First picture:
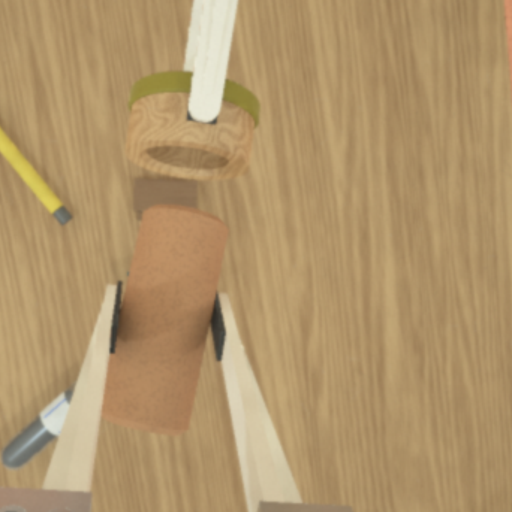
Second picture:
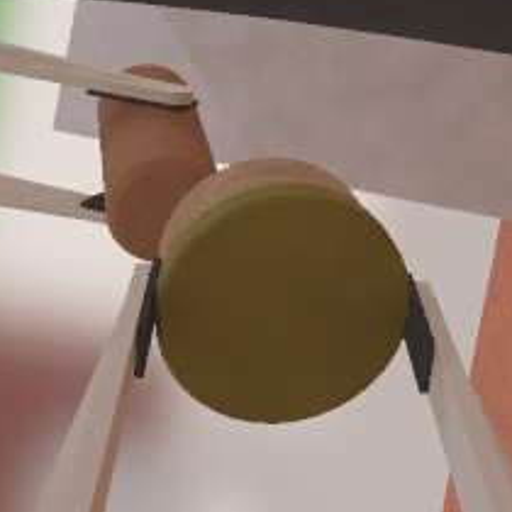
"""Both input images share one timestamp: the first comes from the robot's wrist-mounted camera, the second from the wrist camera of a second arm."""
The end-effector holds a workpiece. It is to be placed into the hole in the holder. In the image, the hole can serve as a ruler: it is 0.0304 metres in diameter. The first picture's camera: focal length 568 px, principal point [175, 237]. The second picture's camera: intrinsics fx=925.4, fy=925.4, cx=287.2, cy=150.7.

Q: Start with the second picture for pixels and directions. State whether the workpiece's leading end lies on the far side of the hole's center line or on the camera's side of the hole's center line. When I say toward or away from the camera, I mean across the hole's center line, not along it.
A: Camera's side
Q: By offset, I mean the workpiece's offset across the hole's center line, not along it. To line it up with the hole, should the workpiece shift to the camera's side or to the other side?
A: the other side
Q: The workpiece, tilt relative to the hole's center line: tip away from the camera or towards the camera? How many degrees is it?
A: Away, 5 deg
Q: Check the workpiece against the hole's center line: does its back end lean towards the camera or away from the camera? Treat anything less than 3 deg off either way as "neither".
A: Towards
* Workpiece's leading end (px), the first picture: [186, 216]
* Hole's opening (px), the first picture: [186, 162]
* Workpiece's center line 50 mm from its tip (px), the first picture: [153, 372]
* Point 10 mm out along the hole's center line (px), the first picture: [183, 188]
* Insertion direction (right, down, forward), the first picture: [0.14, -0.98, 0.16]
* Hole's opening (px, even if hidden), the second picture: [267, 258]
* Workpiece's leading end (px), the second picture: [168, 215]
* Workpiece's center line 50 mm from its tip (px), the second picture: [150, 128]
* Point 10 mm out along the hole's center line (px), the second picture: [260, 238]
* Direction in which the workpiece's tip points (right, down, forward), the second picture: [0.21, 0.42, -0.88]
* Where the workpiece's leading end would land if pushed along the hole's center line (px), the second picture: [174, 262]
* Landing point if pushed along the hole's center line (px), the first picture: [196, 146]
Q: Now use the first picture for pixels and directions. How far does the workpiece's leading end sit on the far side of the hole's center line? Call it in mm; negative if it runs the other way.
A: -19.1
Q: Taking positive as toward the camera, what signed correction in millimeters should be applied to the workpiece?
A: -19.1 mm
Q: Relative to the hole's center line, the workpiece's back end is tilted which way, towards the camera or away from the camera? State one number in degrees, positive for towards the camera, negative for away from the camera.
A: +3
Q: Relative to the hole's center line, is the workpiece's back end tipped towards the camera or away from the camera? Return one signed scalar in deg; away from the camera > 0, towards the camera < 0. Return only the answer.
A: -3
